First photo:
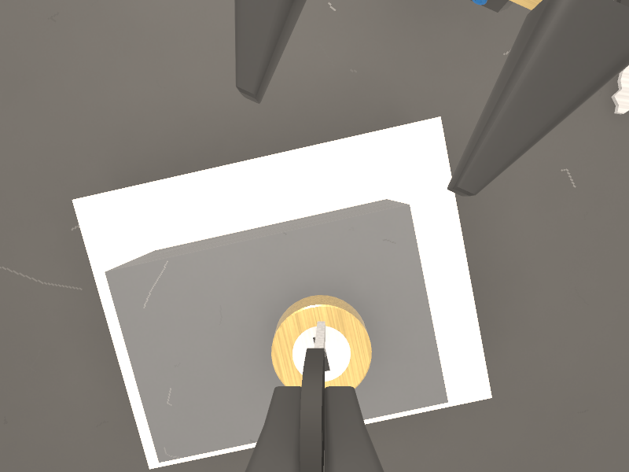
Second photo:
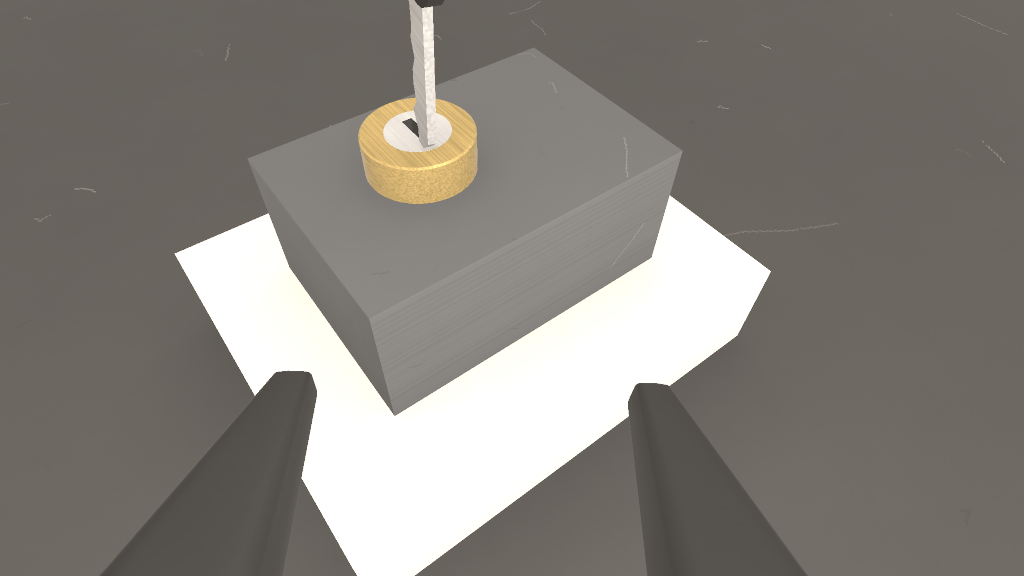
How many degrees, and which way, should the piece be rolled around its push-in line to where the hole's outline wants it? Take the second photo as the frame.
13° counterclockwise.
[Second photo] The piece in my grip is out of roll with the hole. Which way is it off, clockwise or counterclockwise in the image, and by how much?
Clockwise, by 13°.
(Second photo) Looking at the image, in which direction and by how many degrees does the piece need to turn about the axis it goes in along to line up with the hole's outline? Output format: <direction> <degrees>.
counterclockwise 13
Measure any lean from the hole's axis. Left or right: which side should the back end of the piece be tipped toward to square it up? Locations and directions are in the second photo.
Left
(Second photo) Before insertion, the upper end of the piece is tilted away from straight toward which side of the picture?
Right
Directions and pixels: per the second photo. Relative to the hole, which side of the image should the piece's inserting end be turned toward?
Right
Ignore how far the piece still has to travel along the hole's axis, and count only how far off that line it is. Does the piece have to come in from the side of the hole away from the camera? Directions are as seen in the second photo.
No
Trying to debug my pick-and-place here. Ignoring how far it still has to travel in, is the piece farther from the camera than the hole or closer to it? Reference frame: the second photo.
Closer
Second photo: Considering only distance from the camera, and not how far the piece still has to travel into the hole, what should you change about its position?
Move it farther from the camera
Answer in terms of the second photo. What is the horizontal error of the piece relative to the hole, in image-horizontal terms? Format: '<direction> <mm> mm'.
right 1 mm
